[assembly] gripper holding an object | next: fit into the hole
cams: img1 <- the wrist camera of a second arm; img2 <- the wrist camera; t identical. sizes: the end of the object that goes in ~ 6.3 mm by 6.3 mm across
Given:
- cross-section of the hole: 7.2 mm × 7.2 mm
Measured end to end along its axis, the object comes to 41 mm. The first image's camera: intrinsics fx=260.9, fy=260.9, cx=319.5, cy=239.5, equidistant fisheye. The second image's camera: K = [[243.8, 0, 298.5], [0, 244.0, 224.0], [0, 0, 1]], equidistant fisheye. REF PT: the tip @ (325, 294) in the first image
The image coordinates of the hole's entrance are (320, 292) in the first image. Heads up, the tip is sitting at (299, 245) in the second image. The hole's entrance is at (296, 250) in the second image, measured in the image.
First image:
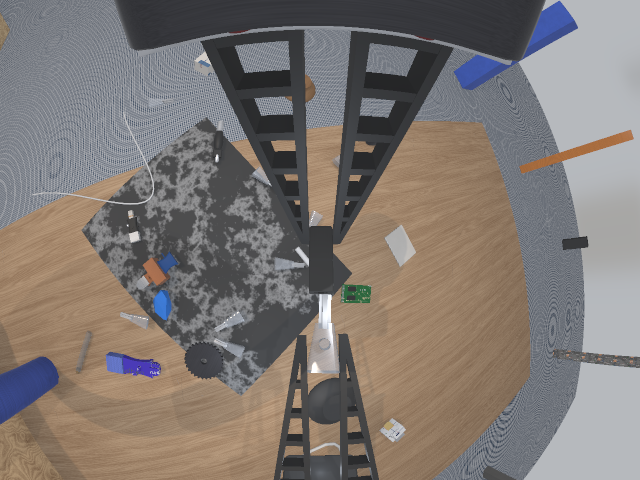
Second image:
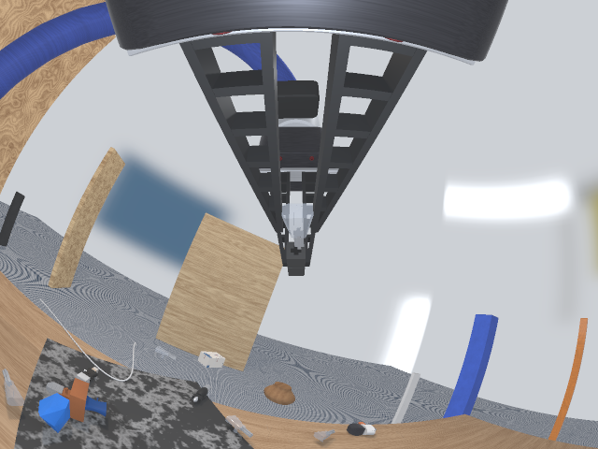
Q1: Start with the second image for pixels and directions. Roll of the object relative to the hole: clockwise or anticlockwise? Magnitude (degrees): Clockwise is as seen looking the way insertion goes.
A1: Hard to tell from this view: probably between 24 degrees clockwise and 4 degrees anticlockwise. I'd look again from closer, or from another side.
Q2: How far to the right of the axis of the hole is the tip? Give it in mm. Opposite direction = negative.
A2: 2.2
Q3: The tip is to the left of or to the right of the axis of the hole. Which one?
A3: Right
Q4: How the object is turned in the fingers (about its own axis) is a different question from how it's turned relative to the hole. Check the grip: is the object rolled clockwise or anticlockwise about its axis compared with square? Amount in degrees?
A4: Can't tell exactly from this view: somewhere between 23 degrees clockwise and 5 degrees anticlockwise. I'd look again from closer, or from another side.
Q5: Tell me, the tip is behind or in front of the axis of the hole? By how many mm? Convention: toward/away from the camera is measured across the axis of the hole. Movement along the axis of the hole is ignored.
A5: Behind, 3.0 mm
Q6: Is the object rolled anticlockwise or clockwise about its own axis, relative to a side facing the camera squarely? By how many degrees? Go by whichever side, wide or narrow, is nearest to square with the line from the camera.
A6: Hard to tell from this view: probably between 14 degrees clockwise and 14 degrees anticlockwise. I'd look again from closer, or from another side.
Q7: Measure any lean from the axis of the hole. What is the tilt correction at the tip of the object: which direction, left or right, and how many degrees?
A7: Left, 2°
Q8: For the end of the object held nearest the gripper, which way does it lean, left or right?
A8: left
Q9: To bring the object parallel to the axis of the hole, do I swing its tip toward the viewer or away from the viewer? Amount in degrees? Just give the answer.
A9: Away, 1 degree
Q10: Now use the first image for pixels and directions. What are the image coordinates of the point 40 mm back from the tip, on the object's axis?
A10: (323, 369)
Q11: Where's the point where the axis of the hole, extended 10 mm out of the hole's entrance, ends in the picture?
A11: (321, 310)
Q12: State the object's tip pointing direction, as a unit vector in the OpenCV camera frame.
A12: [0.03, -0.94, 0.33]
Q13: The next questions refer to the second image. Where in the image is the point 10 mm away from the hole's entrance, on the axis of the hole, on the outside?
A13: (295, 243)
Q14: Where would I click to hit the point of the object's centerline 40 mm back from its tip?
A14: (297, 212)
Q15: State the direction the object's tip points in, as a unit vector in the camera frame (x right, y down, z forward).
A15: [0.03, 0.53, 0.85]
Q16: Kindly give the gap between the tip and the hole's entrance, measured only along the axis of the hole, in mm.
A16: 1.4 mm
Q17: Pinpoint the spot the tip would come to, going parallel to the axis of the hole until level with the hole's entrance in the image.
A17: (299, 246)
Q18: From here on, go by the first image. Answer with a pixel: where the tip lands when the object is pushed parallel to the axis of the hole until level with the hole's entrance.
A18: (325, 291)
